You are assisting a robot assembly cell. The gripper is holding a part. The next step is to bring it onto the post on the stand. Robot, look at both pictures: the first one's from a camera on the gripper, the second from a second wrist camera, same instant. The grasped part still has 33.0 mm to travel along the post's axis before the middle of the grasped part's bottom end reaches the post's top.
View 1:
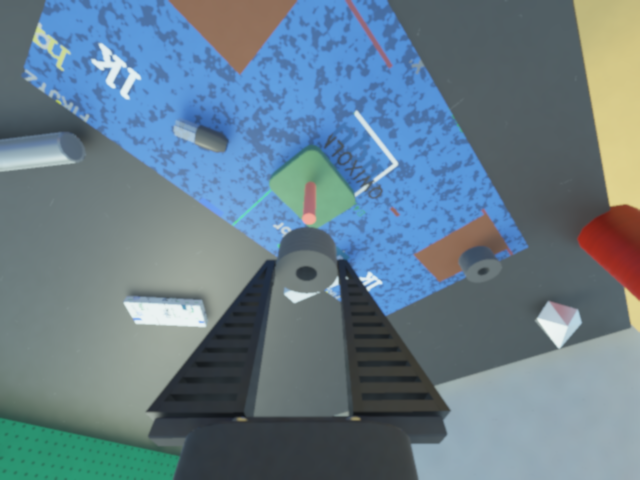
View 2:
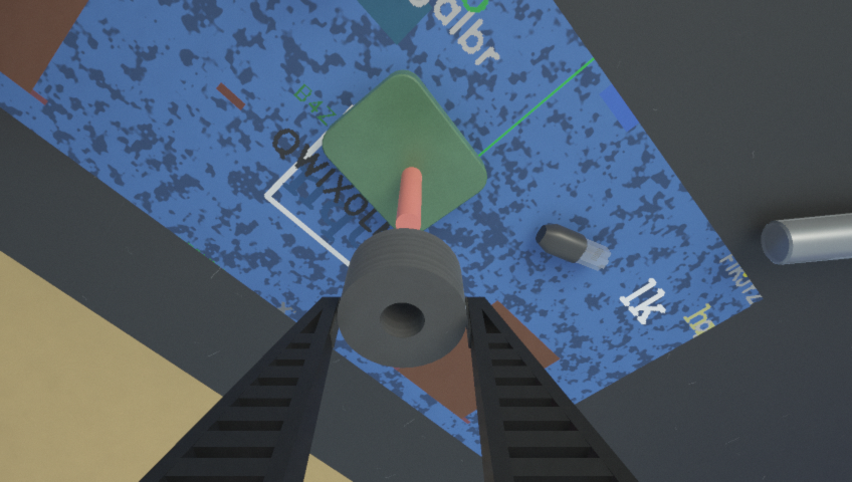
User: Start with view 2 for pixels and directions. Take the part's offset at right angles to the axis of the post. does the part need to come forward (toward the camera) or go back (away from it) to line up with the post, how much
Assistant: forward, 1 mm
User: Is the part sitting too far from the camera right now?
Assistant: Yes
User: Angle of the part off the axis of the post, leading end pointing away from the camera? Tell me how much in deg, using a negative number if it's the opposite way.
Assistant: 0
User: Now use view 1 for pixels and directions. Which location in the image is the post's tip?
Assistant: (309, 218)
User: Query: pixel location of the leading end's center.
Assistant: (307, 249)
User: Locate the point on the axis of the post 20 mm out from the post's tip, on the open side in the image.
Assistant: (308, 236)
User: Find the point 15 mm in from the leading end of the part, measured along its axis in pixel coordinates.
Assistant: (306, 266)
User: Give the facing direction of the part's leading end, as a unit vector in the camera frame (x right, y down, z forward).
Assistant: [0.00, -0.64, 0.77]
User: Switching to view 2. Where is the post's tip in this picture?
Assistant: (408, 224)
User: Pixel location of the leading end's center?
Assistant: (404, 277)
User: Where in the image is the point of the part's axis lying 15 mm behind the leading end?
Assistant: (403, 307)
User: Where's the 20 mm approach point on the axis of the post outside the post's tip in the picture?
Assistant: (406, 252)
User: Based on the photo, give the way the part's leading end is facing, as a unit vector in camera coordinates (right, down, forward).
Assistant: [-0.01, -0.50, 0.87]
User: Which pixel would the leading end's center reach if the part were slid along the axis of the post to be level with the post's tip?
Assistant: (408, 226)
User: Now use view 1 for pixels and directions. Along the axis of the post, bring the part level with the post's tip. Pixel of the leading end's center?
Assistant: (309, 217)
